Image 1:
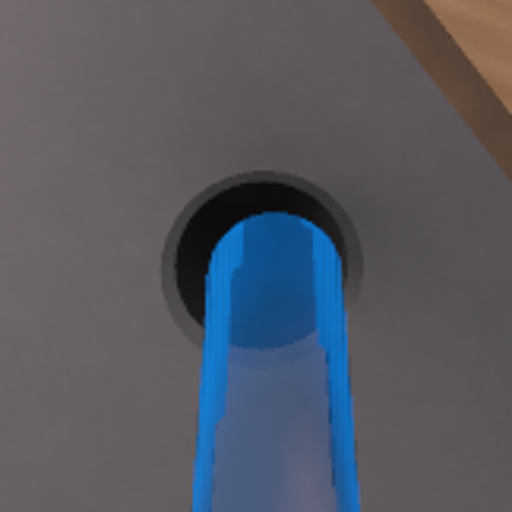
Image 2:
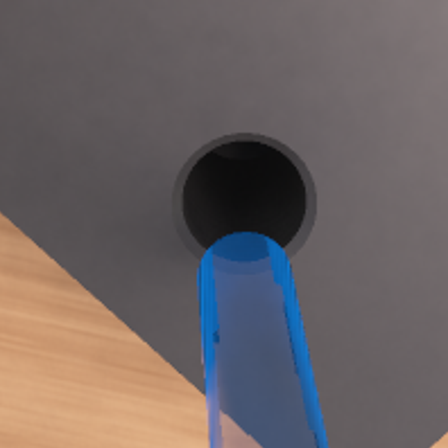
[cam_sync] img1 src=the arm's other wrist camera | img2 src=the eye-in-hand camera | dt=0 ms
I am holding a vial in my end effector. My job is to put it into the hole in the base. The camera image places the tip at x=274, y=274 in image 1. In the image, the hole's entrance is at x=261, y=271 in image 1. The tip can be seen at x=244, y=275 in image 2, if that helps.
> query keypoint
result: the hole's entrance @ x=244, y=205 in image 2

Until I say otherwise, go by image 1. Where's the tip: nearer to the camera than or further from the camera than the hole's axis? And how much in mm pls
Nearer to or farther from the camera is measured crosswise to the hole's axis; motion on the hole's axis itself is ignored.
3.4 mm nearer
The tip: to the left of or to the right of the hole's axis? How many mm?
0.9 mm right
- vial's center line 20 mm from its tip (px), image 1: x=275, y=372
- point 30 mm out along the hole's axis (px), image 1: x=277, y=414
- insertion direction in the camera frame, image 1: [0.01, -0.49, 0.87]
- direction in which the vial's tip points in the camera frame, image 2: [-0.03, -0.48, 0.87]
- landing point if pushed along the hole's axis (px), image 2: x=243, y=237
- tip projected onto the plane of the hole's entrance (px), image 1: x=268, y=225
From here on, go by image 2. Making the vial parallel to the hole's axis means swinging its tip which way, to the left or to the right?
right
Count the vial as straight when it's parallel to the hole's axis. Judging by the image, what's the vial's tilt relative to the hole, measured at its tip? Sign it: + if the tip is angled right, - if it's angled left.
-2°
